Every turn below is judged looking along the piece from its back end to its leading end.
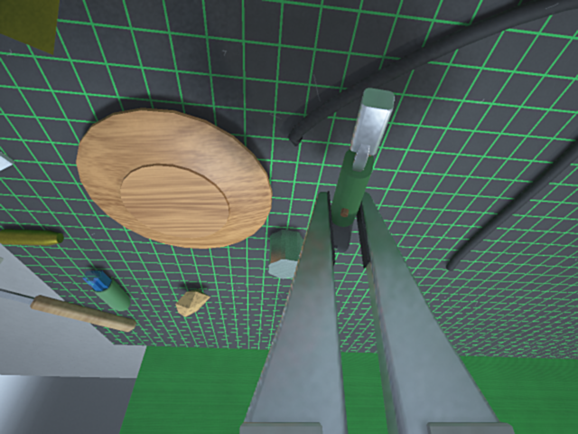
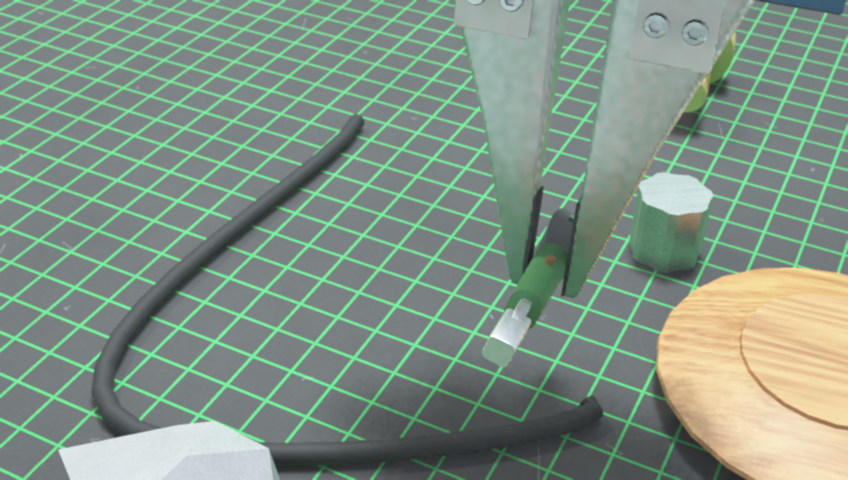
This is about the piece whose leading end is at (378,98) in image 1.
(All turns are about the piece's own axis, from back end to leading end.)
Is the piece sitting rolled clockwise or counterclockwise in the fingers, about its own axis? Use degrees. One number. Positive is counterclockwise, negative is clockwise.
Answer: 15
